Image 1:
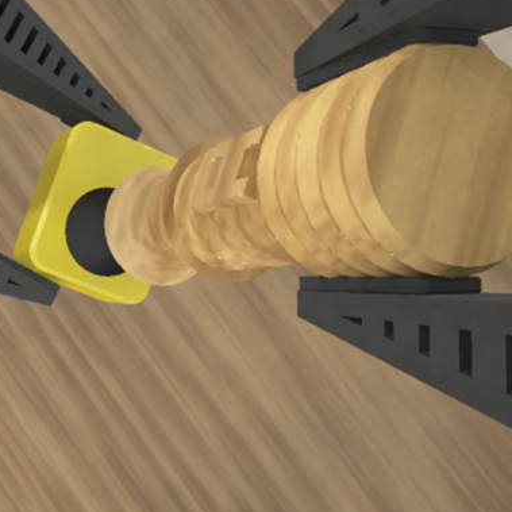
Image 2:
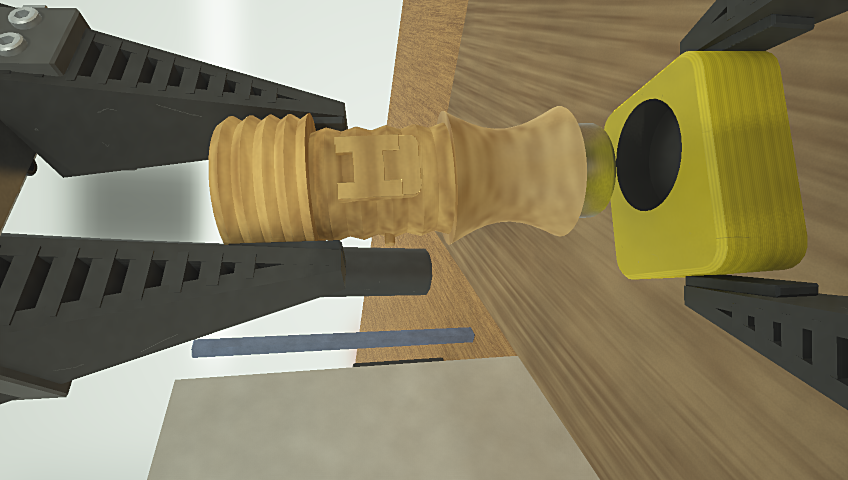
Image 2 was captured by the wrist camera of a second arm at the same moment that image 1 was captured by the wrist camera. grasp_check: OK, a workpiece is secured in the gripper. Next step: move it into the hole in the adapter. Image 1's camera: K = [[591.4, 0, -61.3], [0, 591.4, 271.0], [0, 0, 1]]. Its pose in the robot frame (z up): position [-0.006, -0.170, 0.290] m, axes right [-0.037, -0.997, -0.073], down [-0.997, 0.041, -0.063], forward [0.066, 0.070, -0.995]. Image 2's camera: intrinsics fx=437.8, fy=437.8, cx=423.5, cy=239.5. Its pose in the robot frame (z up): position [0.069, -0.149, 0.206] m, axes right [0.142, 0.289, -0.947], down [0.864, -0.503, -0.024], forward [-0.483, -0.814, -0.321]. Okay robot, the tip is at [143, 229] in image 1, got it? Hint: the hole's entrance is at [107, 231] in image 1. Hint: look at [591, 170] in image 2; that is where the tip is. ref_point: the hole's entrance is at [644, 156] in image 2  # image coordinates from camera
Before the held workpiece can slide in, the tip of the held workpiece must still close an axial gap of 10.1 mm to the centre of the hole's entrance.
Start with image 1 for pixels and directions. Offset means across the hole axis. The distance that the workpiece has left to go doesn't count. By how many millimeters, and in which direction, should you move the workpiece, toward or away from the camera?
5 mm toward the camera

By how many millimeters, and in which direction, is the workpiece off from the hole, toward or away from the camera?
5 mm away from the camera

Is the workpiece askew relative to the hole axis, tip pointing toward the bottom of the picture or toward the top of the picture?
down

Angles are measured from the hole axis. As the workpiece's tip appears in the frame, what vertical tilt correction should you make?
Tip tilted up
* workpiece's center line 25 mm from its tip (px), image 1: [203, 215]
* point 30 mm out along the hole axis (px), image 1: [169, 222]
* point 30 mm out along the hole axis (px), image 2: [510, 158]
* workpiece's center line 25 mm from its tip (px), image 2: [484, 176]
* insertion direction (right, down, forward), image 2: [1.00, -0.03, 0.09]
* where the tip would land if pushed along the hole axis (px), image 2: [634, 169]
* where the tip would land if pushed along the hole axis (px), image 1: [124, 232]

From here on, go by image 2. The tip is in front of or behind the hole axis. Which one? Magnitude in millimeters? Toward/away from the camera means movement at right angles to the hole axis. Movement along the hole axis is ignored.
4 mm behind

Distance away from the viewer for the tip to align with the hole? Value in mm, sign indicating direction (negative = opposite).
-4
